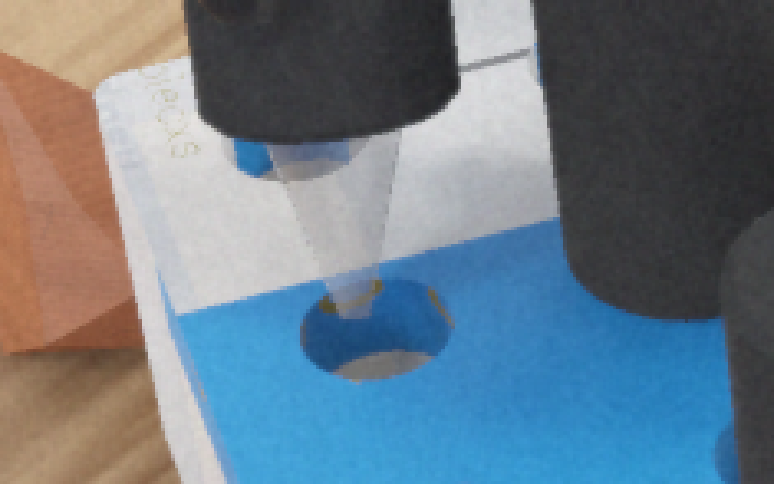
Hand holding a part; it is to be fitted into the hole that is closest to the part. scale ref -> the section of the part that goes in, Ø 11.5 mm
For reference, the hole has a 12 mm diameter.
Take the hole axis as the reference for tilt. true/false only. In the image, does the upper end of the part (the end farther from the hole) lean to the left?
false

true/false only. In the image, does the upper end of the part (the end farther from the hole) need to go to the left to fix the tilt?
true

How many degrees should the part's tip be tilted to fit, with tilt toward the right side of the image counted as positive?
3°

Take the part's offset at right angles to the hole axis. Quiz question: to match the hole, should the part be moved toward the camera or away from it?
Toward it

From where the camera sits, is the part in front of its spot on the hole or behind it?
behind

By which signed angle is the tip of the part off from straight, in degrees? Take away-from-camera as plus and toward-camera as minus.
-23°

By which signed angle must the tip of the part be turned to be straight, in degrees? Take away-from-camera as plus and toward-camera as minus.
+23°

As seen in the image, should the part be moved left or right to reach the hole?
Right

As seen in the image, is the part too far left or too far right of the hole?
Too far left

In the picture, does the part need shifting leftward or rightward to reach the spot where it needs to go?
It needs shifting rightward.
